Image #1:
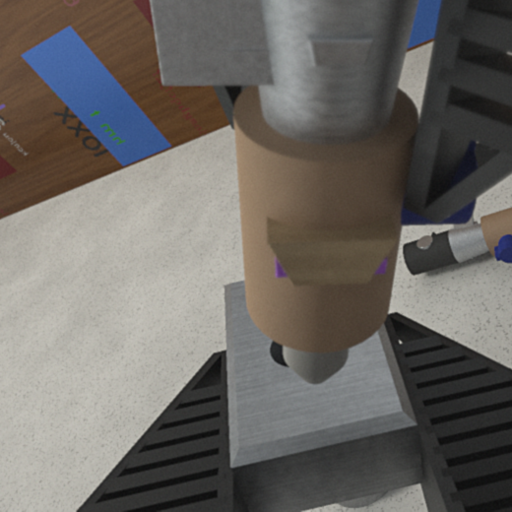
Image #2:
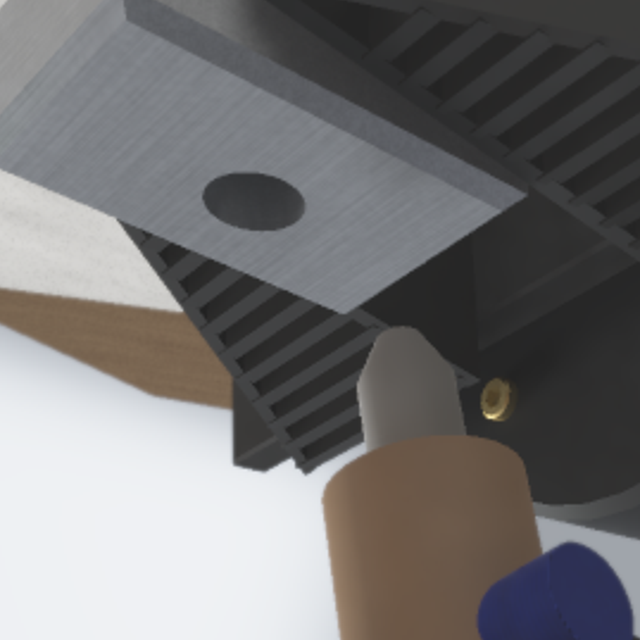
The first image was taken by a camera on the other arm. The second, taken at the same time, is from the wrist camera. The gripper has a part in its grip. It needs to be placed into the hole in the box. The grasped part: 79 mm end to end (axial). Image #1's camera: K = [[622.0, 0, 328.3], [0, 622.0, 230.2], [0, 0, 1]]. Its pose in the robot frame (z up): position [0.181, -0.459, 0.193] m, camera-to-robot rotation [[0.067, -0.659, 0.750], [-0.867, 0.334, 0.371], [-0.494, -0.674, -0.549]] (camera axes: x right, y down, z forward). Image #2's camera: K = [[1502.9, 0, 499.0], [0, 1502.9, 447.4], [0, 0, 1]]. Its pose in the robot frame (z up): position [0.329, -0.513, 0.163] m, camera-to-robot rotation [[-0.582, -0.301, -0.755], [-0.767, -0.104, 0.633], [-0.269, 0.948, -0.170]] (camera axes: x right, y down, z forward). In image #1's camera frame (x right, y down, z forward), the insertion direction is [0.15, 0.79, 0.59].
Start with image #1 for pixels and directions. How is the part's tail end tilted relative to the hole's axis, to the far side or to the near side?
Near side
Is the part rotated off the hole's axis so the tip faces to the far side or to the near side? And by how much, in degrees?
6° to the far side
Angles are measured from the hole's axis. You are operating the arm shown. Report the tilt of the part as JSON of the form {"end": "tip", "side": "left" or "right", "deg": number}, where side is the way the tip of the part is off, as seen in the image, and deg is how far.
{"end": "tip", "side": "left", "deg": 10}
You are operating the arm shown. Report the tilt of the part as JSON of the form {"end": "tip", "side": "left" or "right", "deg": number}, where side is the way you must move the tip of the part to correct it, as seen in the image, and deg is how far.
{"end": "tip", "side": "right", "deg": 10}
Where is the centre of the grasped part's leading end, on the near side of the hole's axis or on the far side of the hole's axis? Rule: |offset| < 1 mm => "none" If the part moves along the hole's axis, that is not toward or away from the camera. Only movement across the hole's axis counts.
Near side
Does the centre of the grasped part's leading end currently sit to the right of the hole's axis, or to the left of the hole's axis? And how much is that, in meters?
0.0018 m right
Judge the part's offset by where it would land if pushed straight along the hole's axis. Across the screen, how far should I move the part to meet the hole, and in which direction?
1.8 mm to the left
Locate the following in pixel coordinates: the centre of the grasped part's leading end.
[314, 371]
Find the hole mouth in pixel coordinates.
[296, 346]
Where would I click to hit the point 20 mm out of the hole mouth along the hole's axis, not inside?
[272, 255]
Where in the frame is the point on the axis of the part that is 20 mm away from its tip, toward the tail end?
[319, 270]
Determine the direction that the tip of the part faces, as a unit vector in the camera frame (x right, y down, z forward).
[-0.04, 0.75, 0.66]
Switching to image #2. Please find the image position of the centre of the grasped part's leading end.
[398, 339]
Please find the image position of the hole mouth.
[254, 202]
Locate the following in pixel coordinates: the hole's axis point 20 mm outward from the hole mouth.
[233, 399]
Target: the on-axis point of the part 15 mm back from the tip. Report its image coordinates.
[423, 481]
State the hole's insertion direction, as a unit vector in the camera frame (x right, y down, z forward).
[0.02, -0.90, 0.43]
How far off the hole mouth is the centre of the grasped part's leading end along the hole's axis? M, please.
0.0096 m
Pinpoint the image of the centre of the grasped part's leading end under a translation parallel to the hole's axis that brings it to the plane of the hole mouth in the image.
[403, 251]
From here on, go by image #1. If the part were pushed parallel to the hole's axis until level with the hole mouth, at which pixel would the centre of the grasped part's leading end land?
[325, 413]
